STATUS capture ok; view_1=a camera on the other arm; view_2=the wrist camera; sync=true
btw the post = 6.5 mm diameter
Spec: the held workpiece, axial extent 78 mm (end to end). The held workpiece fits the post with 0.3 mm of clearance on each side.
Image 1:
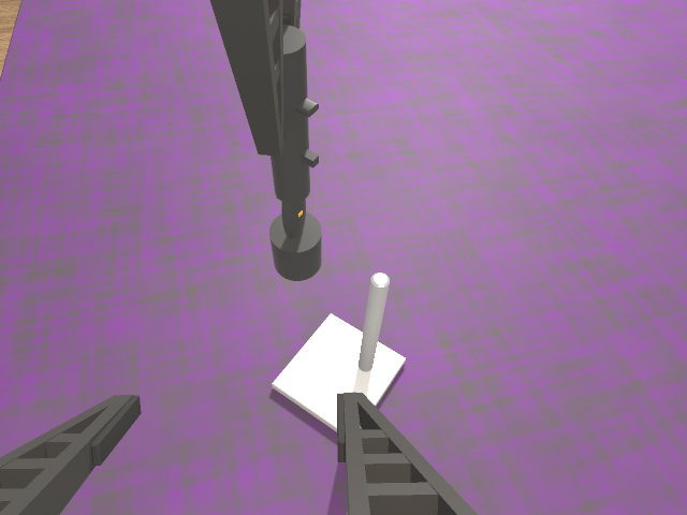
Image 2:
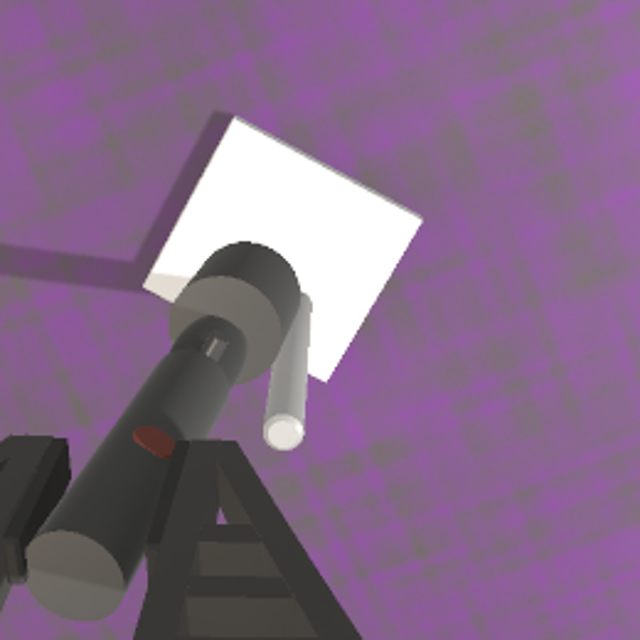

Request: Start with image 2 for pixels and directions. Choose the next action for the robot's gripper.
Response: Tilt the held workpiece's tail end 7 degrees to the right, pivoting on its leading end. Shift the held workpiece 8.5 mm to the right and 26.7 mm further from the camera. Then guide it straight on.
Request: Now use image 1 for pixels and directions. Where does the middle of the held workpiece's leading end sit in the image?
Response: [297, 260]
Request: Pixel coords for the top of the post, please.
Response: [380, 278]
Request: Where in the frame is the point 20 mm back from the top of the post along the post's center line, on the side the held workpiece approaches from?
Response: [387, 239]
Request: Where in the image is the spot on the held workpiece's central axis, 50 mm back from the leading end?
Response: [289, 148]
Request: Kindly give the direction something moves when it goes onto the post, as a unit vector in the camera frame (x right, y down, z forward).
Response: [-0.05, 0.64, 0.77]
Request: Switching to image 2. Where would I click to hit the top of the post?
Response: [283, 434]
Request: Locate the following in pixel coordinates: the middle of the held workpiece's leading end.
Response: [248, 291]
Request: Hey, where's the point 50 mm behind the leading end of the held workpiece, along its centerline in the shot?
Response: [157, 440]
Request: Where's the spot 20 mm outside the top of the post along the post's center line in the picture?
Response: [276, 493]
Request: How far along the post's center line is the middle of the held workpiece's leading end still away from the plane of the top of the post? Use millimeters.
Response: 10.2 mm
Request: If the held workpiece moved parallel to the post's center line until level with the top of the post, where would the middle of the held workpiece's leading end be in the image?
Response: [253, 270]
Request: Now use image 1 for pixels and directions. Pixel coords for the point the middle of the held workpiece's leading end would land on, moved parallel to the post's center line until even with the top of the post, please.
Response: [298, 280]
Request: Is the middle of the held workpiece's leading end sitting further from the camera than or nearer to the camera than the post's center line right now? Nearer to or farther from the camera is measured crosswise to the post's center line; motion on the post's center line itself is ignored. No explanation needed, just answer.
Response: Nearer
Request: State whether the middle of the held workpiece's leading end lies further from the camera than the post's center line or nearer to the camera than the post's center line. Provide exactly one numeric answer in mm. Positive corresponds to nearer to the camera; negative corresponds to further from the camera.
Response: 3.0
